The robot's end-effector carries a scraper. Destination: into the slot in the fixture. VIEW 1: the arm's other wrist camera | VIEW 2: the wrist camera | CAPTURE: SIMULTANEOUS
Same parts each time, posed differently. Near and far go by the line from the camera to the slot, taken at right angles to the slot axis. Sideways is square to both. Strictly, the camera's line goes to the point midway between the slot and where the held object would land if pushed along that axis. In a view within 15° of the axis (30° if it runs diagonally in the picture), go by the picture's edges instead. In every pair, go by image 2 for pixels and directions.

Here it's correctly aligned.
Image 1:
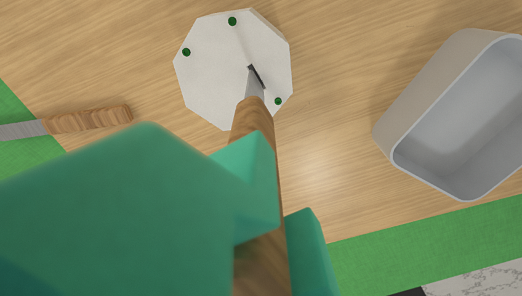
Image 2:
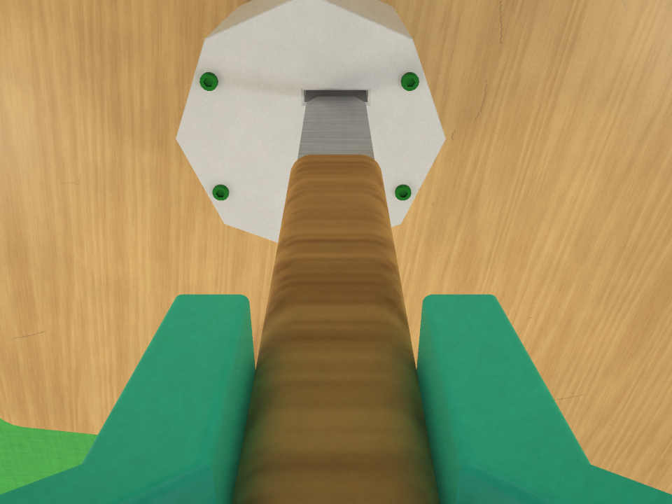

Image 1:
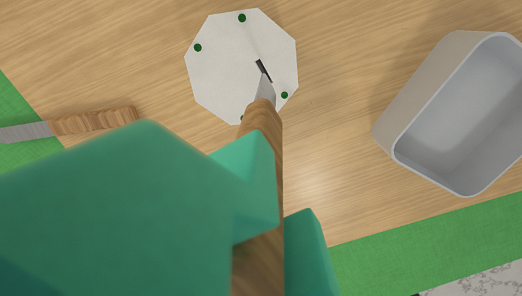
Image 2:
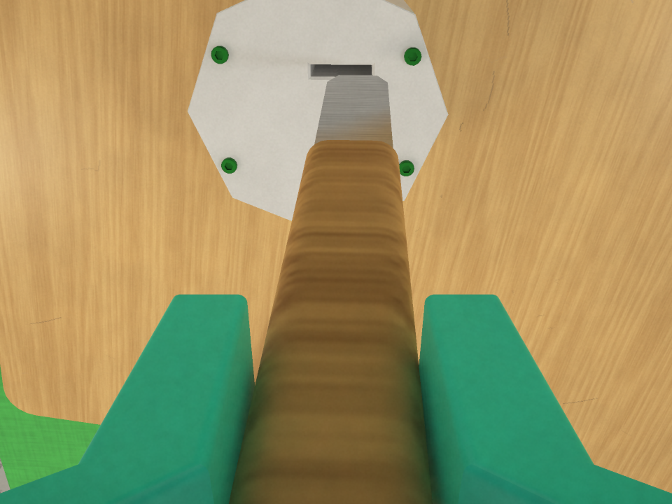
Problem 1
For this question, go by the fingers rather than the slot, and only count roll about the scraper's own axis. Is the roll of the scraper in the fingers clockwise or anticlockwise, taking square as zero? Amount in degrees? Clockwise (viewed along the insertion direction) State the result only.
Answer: 0.2° anticlockwise
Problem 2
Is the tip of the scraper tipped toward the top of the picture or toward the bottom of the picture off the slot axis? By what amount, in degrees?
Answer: 5.9° up
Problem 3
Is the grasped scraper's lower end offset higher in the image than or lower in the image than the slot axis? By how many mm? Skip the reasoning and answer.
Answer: 1 mm higher
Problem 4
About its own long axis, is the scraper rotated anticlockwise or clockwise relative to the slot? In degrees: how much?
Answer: 0.0°
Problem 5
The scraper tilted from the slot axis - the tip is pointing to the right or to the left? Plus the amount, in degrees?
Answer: 0.3° right
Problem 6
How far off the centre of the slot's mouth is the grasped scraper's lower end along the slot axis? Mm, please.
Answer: 12 mm

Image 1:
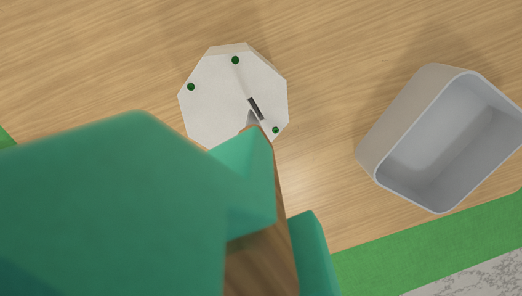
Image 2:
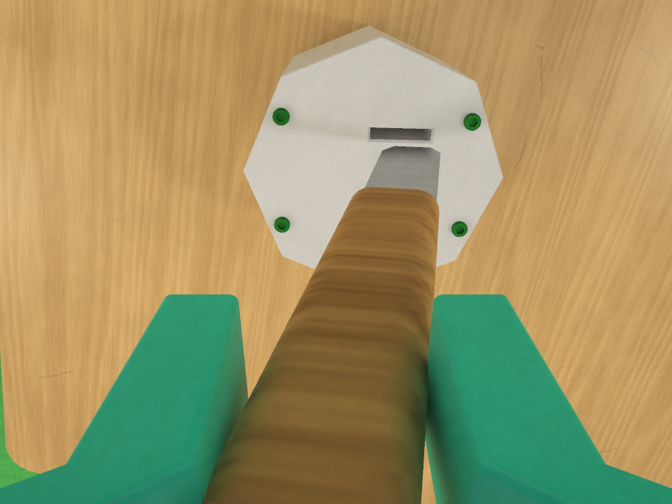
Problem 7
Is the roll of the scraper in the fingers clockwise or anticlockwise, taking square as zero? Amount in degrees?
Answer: 0.0°
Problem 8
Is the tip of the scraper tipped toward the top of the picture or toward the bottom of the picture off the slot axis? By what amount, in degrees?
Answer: 0.5° down
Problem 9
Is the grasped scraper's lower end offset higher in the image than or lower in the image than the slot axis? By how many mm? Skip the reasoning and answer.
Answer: 3 mm lower
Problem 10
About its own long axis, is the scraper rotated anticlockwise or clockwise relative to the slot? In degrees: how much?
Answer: 1.6° anticlockwise
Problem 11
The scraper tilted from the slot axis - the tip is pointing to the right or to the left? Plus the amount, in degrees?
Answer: 10.5° right
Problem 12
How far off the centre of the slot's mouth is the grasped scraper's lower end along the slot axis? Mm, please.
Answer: 7 mm

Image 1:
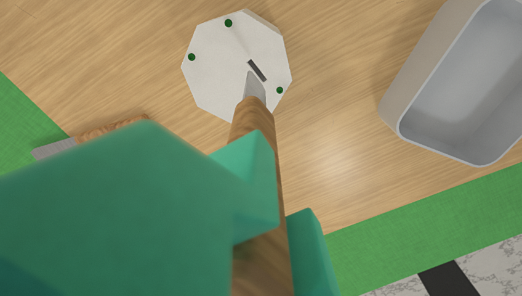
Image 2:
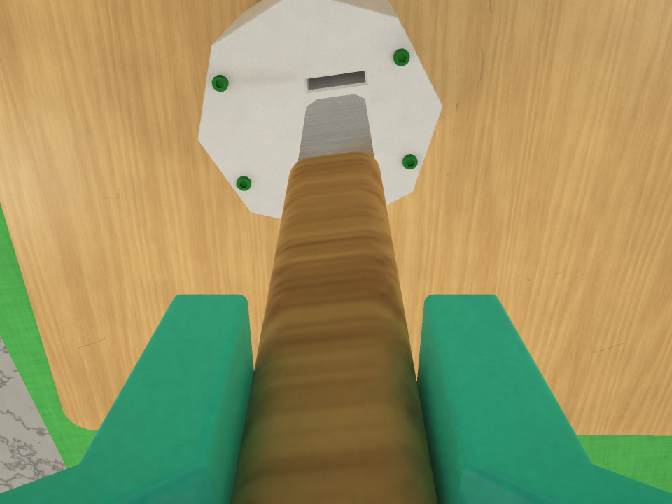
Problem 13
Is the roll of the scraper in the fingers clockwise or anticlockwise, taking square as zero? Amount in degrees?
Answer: 8.0° anticlockwise
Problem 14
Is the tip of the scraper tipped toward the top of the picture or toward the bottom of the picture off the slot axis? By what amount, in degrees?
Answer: 0.0°
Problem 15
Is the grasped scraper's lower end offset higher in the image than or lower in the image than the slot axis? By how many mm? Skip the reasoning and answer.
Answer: 0 mm
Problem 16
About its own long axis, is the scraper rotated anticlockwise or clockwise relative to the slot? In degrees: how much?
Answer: 0.0°
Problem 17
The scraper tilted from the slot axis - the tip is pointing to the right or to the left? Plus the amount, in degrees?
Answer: 0.1° left
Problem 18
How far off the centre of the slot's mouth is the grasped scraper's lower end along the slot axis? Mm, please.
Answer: 20 mm

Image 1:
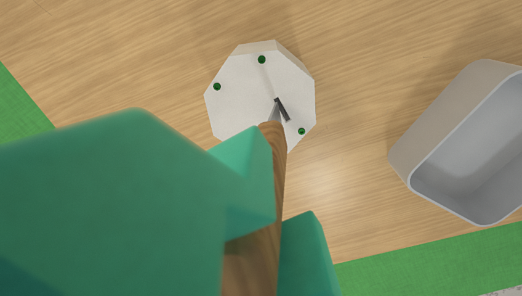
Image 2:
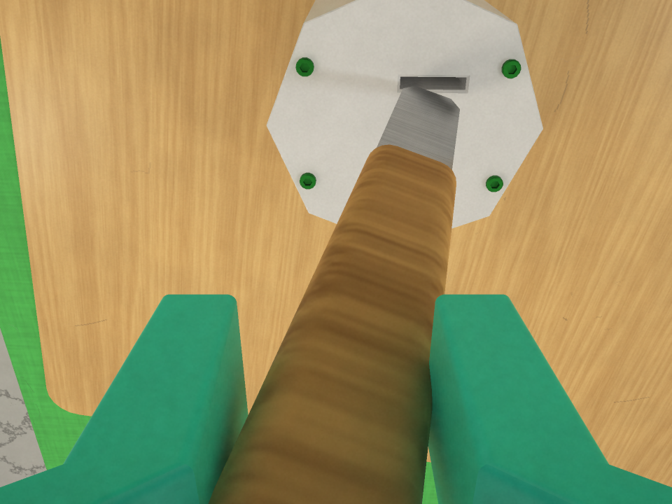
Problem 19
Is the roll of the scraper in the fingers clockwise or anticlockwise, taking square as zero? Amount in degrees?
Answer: 16.5° clockwise
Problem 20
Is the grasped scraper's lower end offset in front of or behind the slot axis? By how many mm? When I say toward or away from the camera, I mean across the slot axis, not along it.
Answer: 2 mm behind
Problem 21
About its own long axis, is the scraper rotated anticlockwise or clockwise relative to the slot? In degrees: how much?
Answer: 16.6° clockwise
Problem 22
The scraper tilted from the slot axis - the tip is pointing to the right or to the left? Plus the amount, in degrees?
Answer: 9.6° right
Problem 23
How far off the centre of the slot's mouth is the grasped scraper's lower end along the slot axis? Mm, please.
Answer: 2 mm

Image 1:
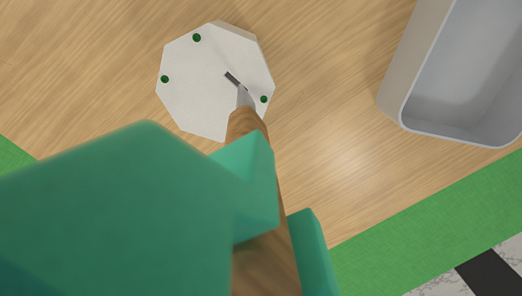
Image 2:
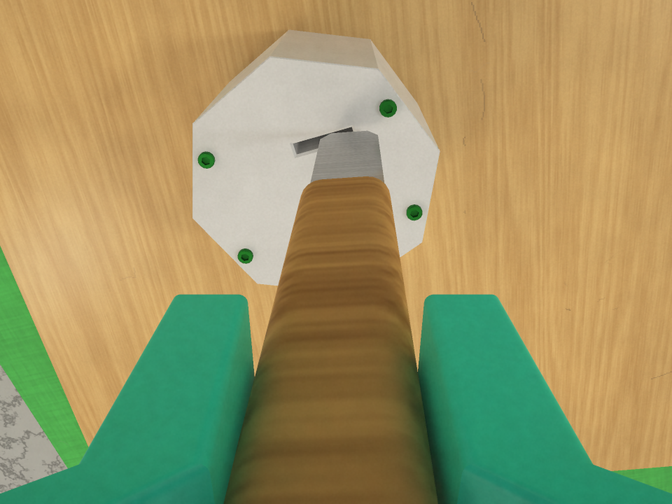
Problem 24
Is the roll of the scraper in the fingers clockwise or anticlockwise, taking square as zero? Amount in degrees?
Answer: 4.6° anticlockwise
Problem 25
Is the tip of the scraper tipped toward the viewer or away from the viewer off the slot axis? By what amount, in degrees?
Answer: 2.0° away
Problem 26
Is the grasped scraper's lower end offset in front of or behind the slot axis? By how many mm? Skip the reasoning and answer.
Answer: 4 mm in front
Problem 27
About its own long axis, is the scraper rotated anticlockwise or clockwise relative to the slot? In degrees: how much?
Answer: 11.6° clockwise
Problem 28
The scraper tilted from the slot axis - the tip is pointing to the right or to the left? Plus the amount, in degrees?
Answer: 1.1° right
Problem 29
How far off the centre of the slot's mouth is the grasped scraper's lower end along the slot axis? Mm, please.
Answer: 3 mm
